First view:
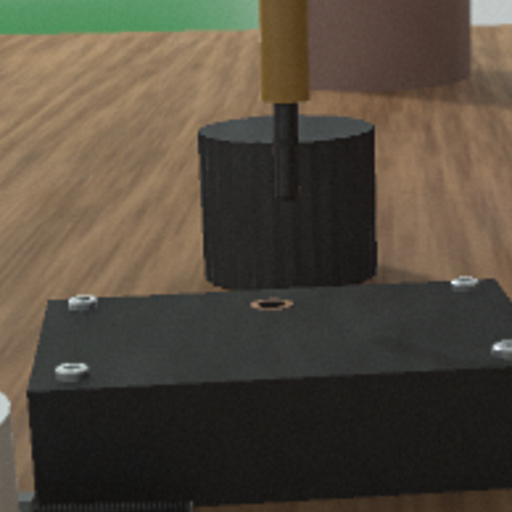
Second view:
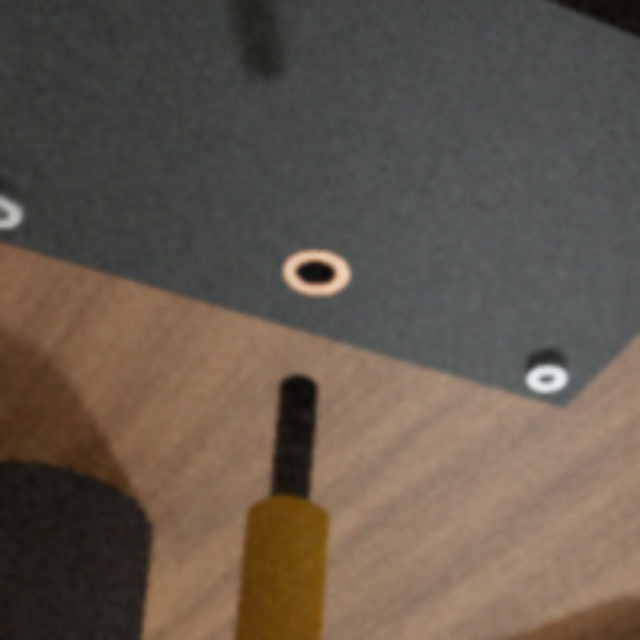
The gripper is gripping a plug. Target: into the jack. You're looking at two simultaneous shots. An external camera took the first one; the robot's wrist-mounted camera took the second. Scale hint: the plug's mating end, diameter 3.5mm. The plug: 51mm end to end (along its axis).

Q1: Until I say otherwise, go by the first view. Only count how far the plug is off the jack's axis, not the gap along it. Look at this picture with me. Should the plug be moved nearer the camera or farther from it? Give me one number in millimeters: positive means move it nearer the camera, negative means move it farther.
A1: -3.9 mm

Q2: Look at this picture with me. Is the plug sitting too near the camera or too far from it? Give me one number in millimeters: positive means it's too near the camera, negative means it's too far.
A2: +3.9 mm

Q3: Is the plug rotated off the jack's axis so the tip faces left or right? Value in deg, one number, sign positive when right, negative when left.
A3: -1

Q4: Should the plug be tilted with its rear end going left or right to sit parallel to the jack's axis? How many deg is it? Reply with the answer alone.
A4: 1° left

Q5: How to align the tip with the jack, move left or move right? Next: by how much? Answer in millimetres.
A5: 2.8 mm left
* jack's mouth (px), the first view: (271, 304)
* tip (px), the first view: (286, 198)
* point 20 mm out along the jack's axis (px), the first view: (266, 169)
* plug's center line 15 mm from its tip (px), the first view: (285, 92)
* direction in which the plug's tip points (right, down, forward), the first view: [0.00, 0.95, 0.30]
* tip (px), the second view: (299, 382)
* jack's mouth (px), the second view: (316, 272)
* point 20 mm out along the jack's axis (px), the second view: (307, 446)
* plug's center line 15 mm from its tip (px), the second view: (287, 528)
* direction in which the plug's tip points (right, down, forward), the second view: [0.03, -0.87, 0.49]
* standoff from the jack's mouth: 16.4 mm
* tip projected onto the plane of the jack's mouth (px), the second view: (307, 239)
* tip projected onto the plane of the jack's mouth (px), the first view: (290, 310)

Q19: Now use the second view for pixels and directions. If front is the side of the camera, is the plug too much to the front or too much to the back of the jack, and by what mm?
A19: Too much to the front, 4.7 mm.

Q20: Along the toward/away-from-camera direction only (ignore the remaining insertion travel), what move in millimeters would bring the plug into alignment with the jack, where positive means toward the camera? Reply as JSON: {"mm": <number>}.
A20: {"mm": -4.7}
